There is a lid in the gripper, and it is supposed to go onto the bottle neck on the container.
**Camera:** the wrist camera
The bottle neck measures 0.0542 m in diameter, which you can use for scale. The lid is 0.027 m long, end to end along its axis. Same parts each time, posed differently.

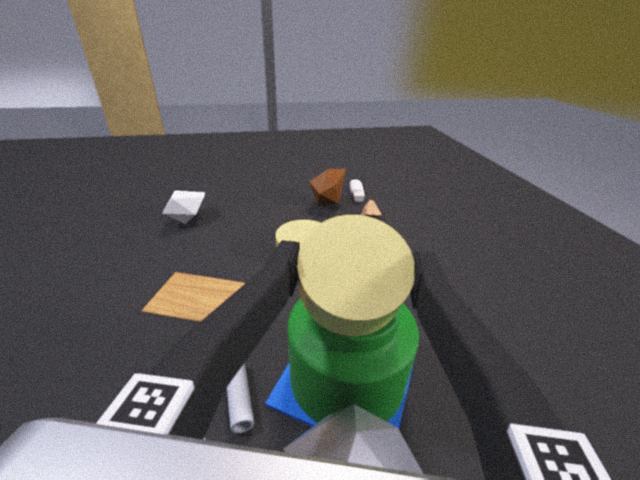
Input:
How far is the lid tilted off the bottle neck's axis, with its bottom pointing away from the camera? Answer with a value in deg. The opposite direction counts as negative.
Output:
25
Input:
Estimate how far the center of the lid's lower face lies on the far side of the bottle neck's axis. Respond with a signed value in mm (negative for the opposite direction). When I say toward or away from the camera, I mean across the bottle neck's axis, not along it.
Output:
-3.2
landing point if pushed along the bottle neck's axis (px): [348, 306]

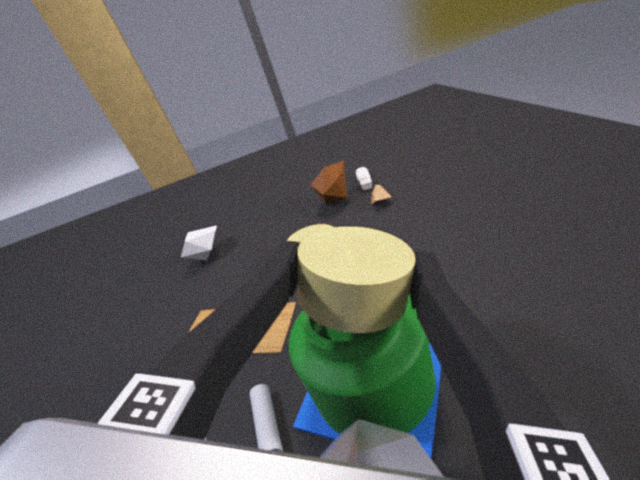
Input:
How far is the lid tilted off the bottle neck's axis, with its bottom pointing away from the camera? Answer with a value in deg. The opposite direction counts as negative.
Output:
-4
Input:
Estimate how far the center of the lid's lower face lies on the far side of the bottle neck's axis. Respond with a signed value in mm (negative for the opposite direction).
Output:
-2.1
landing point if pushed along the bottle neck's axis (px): [356, 307]

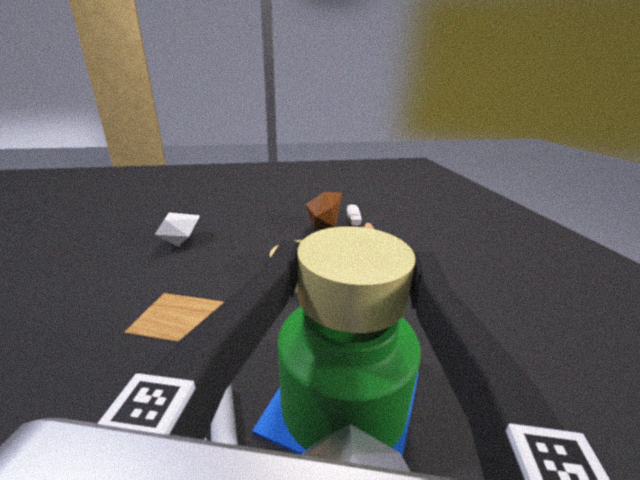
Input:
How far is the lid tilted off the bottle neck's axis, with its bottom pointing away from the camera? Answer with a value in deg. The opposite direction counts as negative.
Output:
0
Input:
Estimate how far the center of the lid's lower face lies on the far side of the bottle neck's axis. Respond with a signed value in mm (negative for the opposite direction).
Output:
0.0
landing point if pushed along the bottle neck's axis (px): [350, 313]
